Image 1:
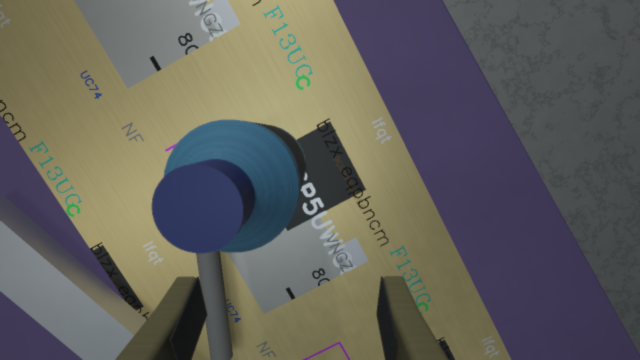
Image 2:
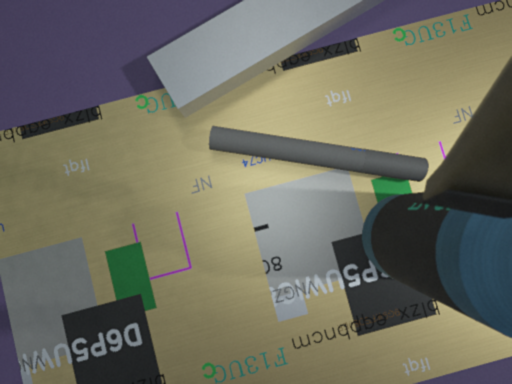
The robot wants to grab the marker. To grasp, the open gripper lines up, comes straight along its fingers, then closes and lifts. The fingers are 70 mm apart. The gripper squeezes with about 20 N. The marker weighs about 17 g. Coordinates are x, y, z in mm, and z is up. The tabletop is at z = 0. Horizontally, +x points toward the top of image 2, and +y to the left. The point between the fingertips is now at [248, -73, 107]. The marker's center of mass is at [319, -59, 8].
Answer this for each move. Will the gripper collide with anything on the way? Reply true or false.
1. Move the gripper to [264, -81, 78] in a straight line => false
